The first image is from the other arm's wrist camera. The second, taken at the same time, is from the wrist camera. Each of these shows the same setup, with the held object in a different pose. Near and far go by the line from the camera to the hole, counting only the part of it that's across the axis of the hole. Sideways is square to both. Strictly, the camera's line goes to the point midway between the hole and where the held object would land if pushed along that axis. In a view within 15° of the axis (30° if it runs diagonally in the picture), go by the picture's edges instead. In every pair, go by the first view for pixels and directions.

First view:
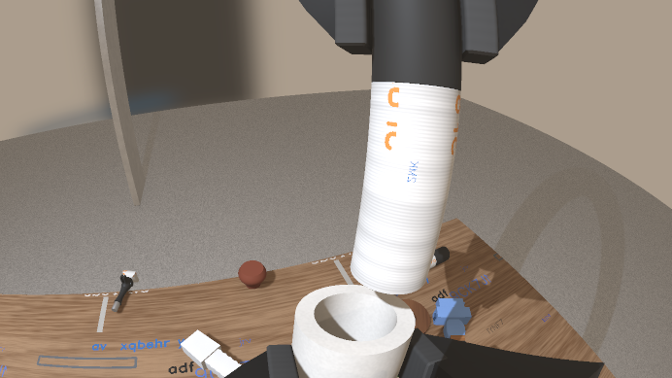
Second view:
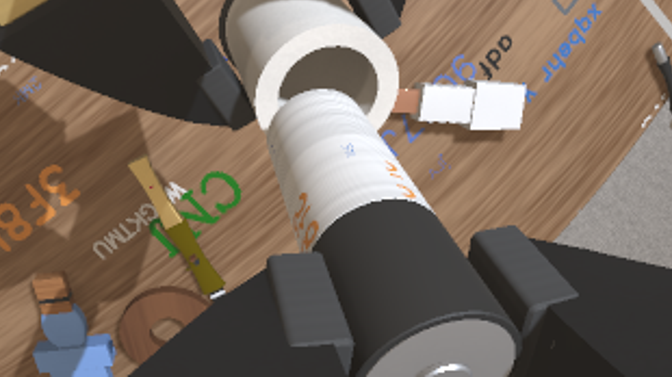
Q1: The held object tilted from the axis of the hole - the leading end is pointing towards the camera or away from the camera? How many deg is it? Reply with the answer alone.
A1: away, 5°

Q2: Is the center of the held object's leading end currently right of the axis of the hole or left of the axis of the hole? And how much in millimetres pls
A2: right, 5.7 mm

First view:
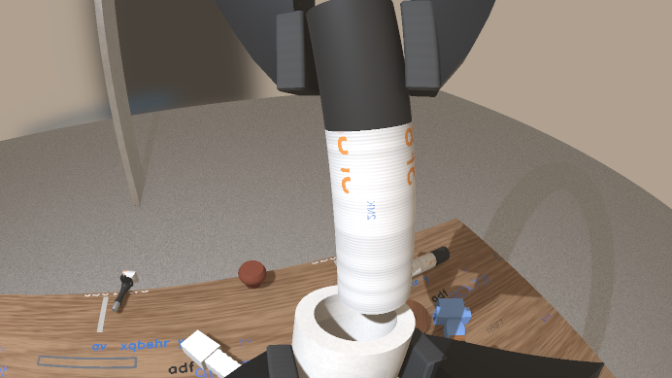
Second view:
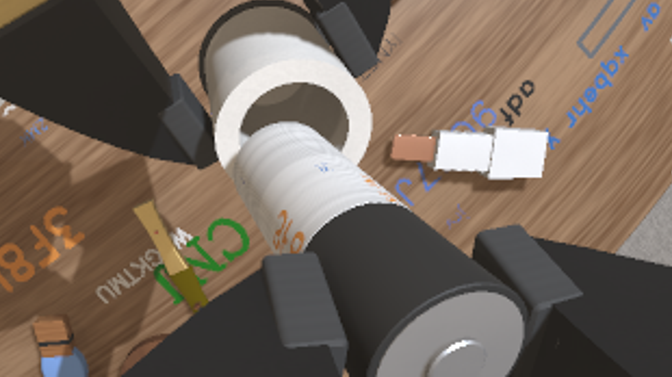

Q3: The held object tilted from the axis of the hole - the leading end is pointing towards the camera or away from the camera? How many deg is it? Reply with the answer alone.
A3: away, 7°

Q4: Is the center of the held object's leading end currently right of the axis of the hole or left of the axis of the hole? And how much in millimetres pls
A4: right, 3.3 mm

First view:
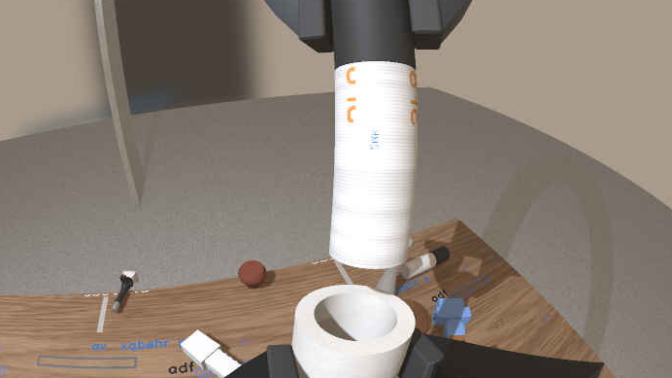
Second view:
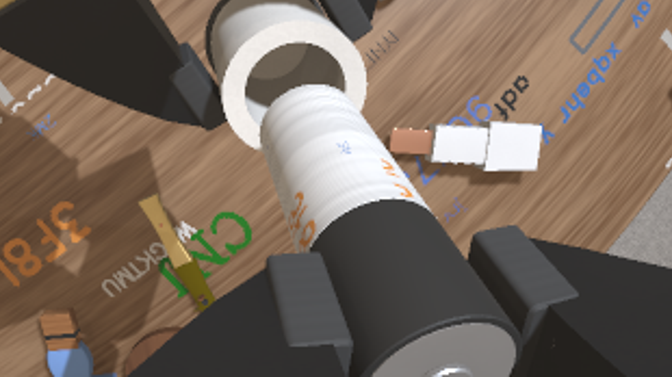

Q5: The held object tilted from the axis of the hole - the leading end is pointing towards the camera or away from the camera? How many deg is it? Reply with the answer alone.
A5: towards, 3°

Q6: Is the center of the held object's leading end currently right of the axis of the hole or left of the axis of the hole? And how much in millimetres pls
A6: right, 0.4 mm
